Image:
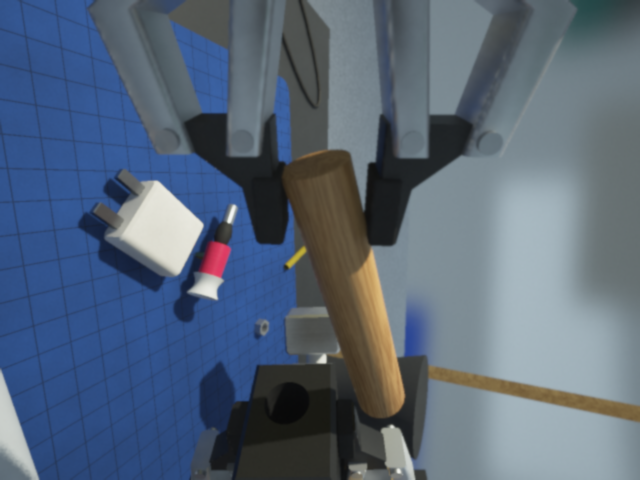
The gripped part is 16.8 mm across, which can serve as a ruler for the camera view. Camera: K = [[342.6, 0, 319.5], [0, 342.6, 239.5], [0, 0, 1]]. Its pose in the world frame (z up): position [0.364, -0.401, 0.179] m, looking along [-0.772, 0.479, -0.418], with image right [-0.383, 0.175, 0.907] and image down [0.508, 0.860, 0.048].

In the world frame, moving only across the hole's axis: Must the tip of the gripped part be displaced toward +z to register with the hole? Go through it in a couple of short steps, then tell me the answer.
Move to the right ≈ -34.6 mm, along [-0.43, 0.10, 0.90]
Move away from the viewer ≈ 2.9 mm, along [-0.90, -0.05, -0.42]
z: -34.6 × 0.9 + 2.9 × -0.42 = -32.4 mm
Final answer: no

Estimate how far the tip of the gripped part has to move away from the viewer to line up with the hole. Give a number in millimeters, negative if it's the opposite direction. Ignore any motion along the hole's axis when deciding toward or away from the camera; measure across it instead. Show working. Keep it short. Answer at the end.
Tip at (380, 395), hole at (286, 402)
Gap along the axis ≈ 3.5 mm
Pushed straight in, it lands at (380, 401)
Its miss has a component of 7.1 px toward the viewer
Scale that way ≈ 2.5 px/mm
Offset = 7.1 / 2.5 = 2.8 mm
Final answer: 2.8

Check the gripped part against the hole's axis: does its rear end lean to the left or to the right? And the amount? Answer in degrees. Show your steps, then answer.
Tip at (380, 395)
50 mm back along its center line: (351, 292)
If it were straight, that would be at (384, 288)
The difference has a component of 32.8 px to the left
At about 3.49 px/mm, that's 32.8 / 3.49 = 9.4 mm
Its rear end leans asin(9.4 / 50) = 11° that way, so its tip points to the right
Final answer: 11 deg left

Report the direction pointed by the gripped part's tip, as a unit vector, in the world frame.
[-0.08, 1.00, 0.06]

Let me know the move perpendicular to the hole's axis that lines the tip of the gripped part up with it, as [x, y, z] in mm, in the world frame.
[12.1, -3.7, -32.3]
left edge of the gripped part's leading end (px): (358, 399)
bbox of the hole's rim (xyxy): [264, 382, 309, 424]
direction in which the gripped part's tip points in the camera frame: [0.26, 0.82, 0.51]
